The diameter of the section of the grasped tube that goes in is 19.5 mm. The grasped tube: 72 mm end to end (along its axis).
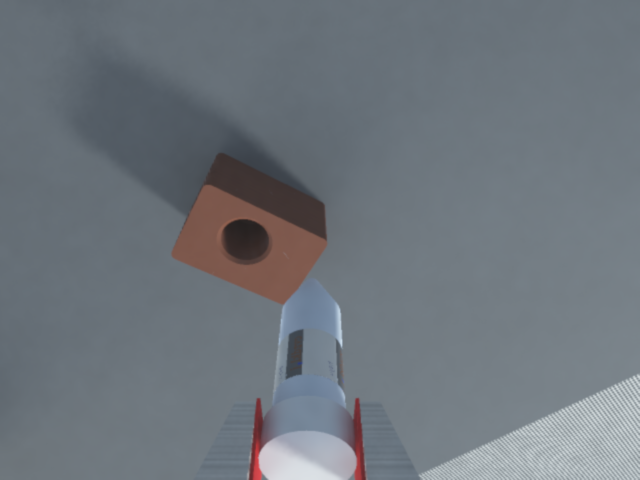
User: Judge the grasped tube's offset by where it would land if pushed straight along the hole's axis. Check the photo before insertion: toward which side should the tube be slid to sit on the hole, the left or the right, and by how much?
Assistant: The left, 27.4 mm
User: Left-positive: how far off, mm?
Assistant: -27.4 mm
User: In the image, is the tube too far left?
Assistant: No
